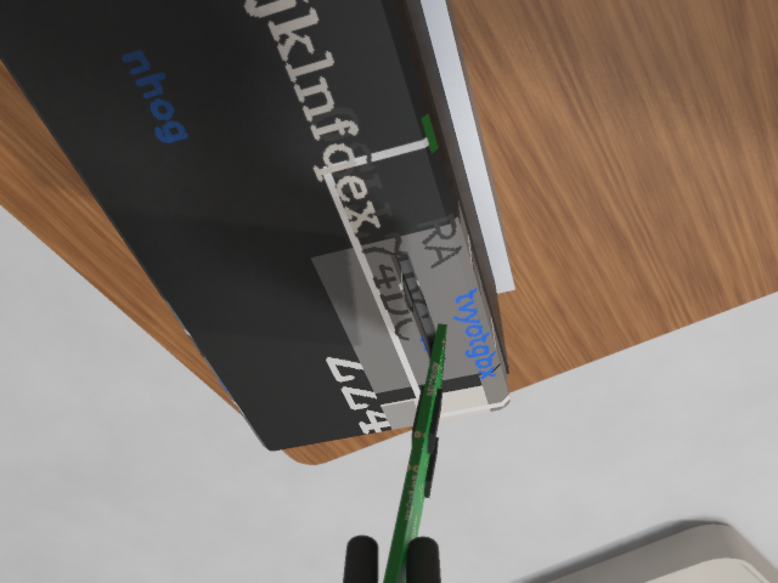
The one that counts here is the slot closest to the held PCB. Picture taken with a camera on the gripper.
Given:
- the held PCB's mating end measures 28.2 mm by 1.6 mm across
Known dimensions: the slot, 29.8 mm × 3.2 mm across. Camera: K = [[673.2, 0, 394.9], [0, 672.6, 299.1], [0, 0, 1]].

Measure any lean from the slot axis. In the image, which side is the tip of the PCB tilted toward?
Right
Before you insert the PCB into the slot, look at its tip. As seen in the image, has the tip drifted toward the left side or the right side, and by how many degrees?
The right side, 11 degrees
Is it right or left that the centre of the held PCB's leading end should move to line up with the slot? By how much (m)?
0.0035 m left
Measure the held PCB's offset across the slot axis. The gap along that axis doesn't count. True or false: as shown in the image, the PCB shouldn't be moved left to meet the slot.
False
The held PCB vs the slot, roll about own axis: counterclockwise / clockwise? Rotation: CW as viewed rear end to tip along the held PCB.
Clockwise
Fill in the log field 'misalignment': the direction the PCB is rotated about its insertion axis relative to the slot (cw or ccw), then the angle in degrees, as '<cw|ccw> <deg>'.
cw 18
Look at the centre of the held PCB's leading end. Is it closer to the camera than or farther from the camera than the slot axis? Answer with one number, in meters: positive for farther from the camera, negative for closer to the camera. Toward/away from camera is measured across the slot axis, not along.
-0.0001
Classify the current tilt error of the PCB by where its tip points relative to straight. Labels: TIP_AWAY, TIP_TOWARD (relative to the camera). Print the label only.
TIP_TOWARD
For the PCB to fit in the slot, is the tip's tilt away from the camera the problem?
No
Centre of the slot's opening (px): (418, 310)
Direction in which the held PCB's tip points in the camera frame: [0.20, -0.68, 0.70]
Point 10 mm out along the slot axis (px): (419, 344)
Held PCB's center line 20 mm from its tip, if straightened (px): (442, 464)
